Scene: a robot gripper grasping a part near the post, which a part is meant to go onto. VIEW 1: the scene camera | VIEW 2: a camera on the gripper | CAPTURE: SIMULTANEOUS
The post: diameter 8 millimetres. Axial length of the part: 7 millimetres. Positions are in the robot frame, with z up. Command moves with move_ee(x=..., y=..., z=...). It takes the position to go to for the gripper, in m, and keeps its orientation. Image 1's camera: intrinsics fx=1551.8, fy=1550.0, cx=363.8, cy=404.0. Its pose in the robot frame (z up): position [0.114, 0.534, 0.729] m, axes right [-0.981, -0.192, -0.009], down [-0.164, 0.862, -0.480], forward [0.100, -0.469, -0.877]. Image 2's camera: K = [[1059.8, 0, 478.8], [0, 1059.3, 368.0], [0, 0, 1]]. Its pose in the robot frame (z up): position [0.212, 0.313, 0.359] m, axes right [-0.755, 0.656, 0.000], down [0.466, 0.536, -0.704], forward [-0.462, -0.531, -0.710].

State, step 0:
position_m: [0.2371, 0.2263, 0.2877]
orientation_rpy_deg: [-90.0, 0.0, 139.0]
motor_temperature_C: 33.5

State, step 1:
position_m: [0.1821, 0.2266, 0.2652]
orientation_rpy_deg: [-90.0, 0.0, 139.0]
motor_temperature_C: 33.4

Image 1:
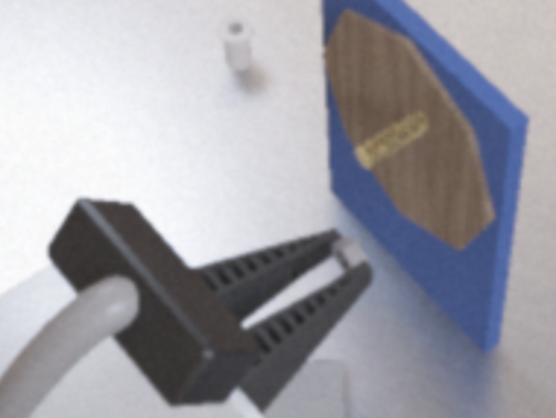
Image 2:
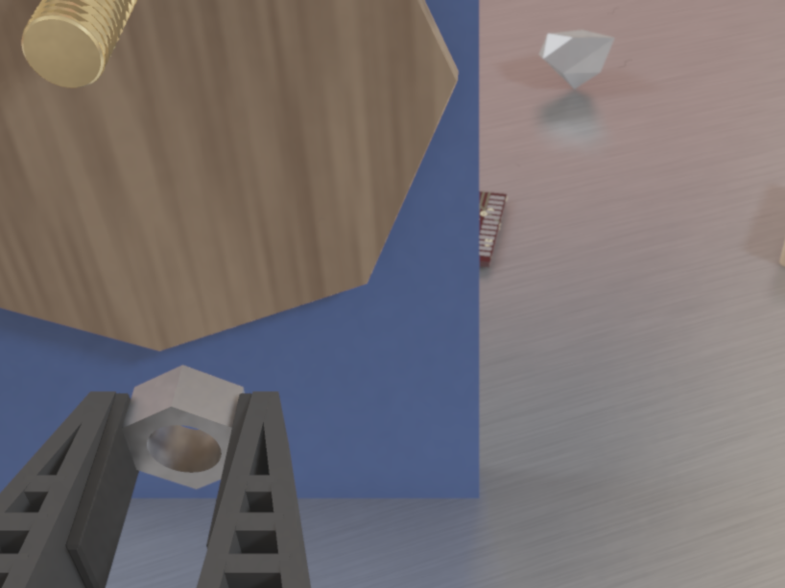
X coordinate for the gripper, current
0.1821 m
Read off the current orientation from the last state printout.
[-90.0, 0.0, 139.0]
